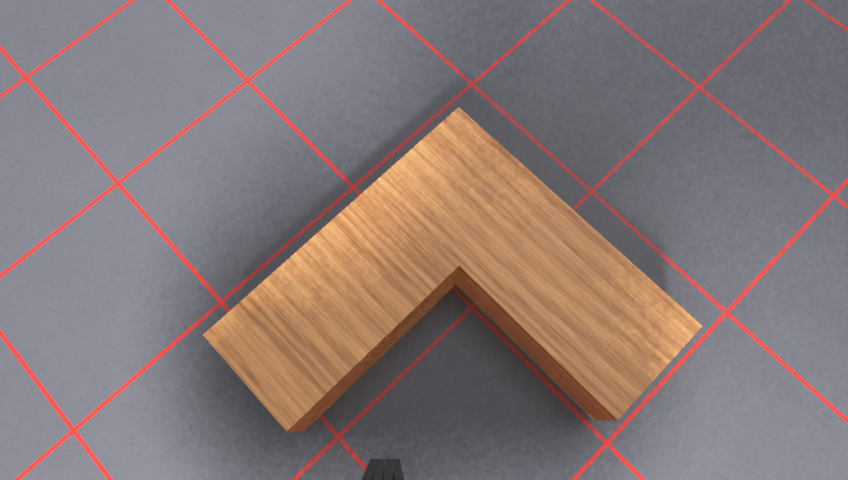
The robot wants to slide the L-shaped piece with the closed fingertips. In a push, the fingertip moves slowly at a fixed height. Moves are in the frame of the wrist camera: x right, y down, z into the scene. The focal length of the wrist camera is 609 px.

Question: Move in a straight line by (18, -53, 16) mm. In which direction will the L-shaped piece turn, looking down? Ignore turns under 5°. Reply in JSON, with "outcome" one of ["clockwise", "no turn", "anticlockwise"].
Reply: {"outcome": "no turn"}
